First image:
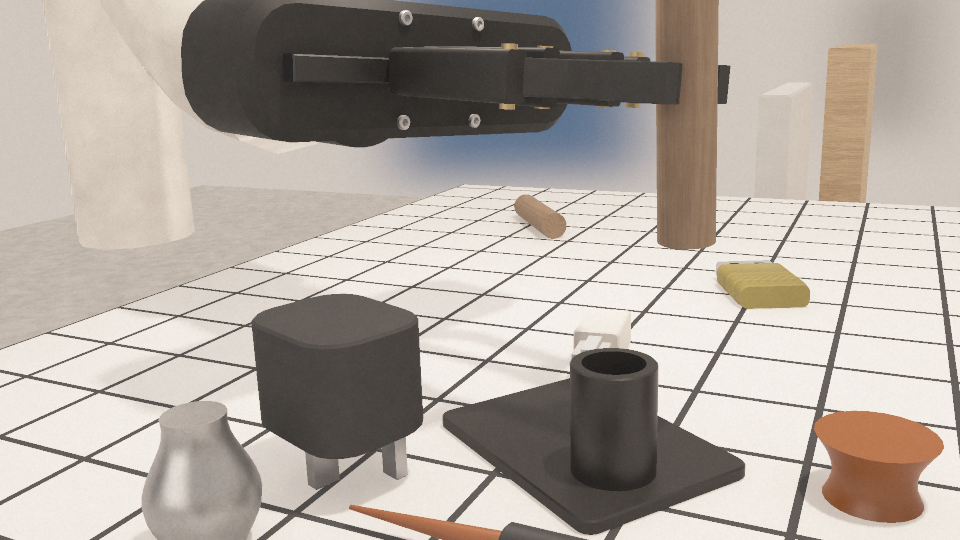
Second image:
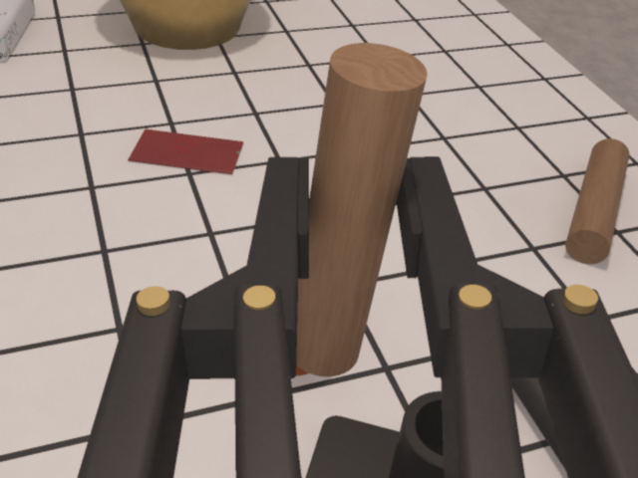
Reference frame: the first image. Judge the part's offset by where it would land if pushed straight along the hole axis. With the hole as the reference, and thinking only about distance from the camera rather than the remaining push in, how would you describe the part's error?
Further from the camera than the target

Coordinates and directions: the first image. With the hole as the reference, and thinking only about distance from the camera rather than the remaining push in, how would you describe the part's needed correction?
Closer to the camera

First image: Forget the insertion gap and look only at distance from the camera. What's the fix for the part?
Move it toward the camera.

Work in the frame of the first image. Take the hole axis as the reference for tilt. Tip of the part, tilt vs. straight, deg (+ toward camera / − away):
-3°

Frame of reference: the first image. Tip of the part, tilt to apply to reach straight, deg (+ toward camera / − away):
3°

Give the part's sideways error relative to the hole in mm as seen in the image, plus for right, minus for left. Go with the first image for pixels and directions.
+19 mm

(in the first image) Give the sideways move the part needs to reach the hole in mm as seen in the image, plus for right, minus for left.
-19 mm

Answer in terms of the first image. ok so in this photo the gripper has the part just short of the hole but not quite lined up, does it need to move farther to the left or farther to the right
farther to the left
